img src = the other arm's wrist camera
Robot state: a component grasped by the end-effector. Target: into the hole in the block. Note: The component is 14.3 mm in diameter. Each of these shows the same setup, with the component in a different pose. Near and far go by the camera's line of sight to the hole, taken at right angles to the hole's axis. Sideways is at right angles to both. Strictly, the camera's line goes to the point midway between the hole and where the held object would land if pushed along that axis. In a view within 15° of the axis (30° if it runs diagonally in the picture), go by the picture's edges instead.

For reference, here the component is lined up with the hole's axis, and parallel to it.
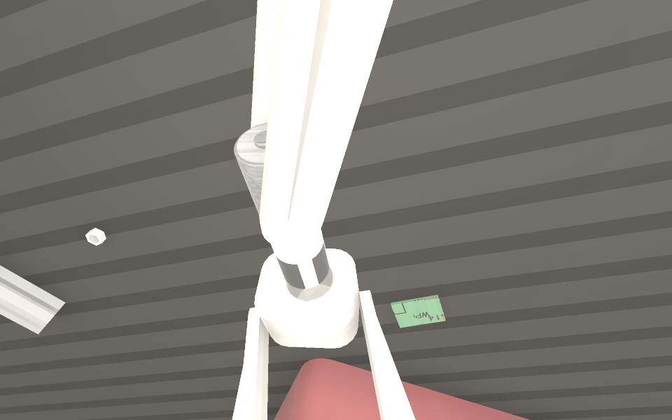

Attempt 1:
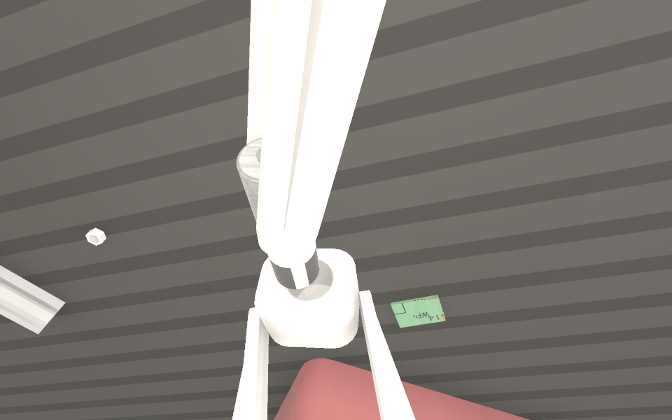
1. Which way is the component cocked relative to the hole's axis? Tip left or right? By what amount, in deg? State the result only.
Left, 2.4 deg

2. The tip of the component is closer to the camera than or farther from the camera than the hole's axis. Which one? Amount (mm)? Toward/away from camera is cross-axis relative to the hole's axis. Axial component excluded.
Farther, 3 mm
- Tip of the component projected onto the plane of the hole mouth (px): (298, 271)
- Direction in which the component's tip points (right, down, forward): [0.05, 0.60, 0.79]

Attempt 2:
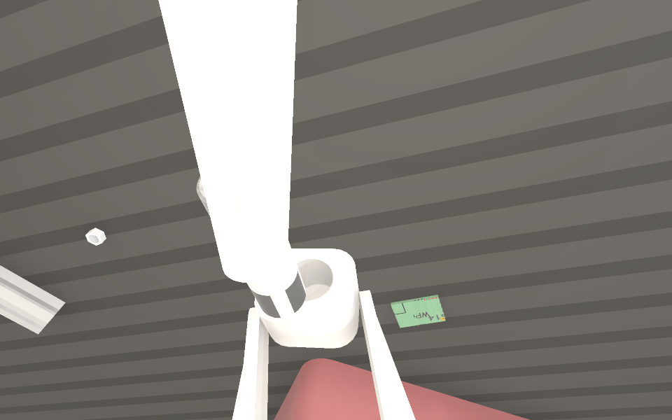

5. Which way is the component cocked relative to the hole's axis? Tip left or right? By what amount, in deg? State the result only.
Right, 0.2 deg

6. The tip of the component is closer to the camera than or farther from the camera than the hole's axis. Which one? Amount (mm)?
Closer, 5 mm
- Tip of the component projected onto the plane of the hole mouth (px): (284, 300)
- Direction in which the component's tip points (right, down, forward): [0.12, 0.64, 0.76]

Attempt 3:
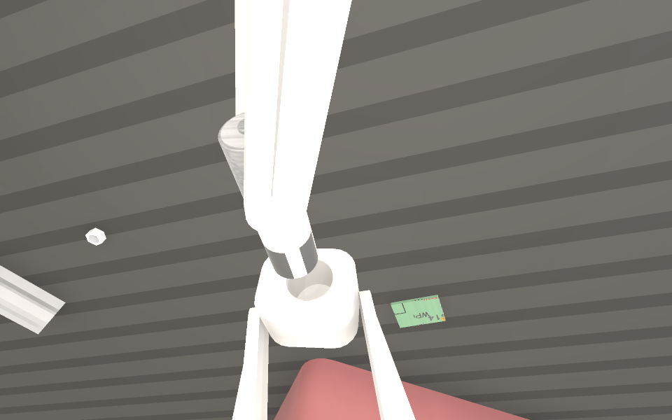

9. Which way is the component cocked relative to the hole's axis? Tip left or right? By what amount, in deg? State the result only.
Right, 0.3 deg

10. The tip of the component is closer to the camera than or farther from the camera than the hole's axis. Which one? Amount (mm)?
Farther, 4 mm
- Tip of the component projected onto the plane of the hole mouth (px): (299, 270)
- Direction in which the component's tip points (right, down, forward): [0.12, 0.66, 0.75]

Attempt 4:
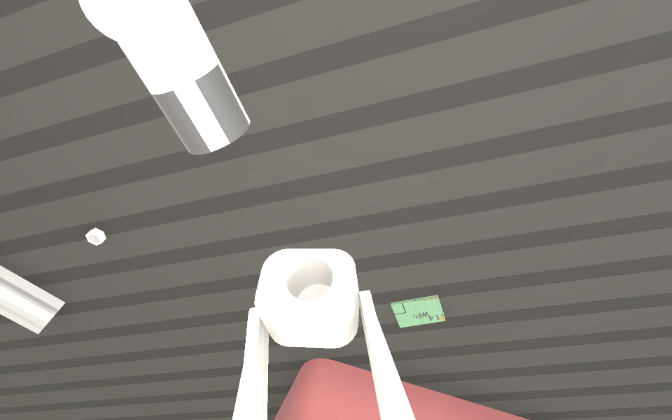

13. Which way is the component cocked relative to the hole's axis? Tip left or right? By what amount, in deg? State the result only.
Right, 7.8 deg

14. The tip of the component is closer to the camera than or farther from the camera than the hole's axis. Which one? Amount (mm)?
Farther, 4 mm
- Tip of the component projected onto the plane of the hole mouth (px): (279, 278)
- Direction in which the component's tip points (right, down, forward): [0.32, 0.74, 0.59]

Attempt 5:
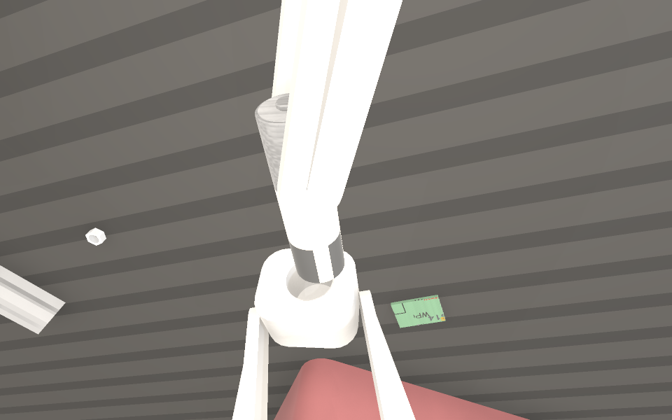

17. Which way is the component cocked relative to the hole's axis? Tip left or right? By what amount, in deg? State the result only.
Left, 2.3 deg

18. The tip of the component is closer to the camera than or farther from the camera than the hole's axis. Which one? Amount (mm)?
Closer, 4 mm
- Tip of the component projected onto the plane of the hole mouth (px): (325, 283)
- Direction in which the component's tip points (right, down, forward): [0.11, 0.75, 0.65]

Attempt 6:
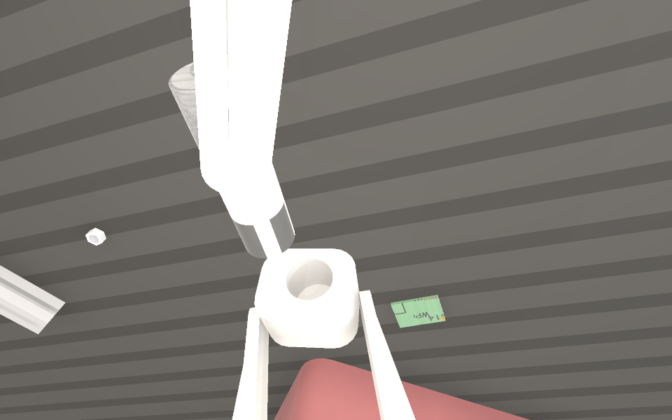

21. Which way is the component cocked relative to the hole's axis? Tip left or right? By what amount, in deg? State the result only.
Right, 0.2 deg

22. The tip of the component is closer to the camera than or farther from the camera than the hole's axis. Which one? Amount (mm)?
Farther, 4 mm
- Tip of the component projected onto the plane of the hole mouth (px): (285, 276)
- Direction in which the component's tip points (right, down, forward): [0.15, 0.70, 0.70]

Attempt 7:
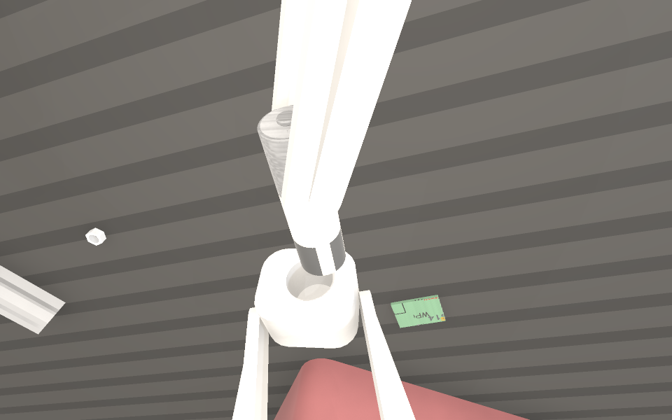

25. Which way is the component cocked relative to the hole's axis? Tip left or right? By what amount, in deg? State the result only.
Right, 0.2 deg

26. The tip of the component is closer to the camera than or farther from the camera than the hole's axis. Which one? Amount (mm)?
Farther, 3 mm
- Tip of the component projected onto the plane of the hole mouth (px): (325, 265)
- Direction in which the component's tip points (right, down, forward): [0.14, 0.69, 0.71]
